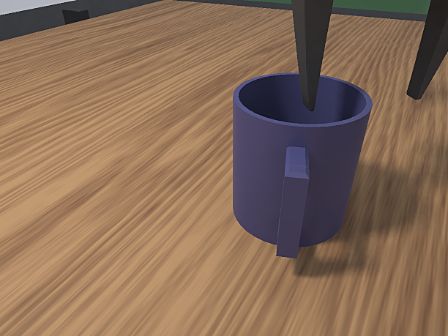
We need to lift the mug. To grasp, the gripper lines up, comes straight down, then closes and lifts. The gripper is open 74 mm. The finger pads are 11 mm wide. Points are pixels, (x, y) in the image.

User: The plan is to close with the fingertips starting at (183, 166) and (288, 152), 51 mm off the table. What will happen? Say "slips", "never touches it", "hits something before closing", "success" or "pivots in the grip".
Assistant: success
